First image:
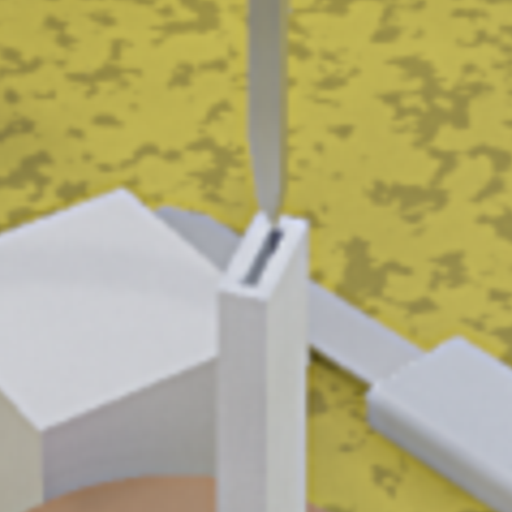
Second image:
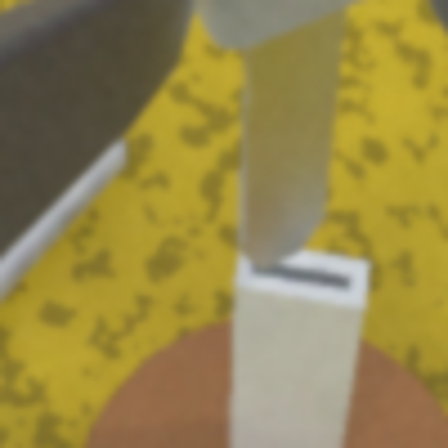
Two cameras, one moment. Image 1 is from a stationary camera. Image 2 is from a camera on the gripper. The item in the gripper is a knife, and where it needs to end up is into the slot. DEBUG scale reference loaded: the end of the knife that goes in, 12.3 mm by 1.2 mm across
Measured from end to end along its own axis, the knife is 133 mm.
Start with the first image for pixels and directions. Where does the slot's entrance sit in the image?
(263, 254)
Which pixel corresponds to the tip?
(267, 216)
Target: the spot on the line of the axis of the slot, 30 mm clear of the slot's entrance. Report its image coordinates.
(263, 50)
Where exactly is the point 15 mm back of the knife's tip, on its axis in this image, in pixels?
(267, 115)
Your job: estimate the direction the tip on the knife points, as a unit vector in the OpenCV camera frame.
[0.03, 0.93, 0.36]
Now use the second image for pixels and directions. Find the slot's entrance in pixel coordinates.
(302, 273)
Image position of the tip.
(279, 260)
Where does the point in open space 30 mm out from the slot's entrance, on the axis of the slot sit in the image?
(312, 165)
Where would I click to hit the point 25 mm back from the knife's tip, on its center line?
(286, 169)
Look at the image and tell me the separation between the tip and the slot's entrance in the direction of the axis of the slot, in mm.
3.6
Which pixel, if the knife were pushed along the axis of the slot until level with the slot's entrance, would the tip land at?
(278, 272)
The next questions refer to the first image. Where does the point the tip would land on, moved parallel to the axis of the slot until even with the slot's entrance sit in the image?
(267, 240)
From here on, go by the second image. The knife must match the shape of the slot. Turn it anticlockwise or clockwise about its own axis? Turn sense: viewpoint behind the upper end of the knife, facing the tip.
Clockwise
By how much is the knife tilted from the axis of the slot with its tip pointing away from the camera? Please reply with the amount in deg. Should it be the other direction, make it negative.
0.0
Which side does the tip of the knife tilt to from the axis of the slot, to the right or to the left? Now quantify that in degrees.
0.0°
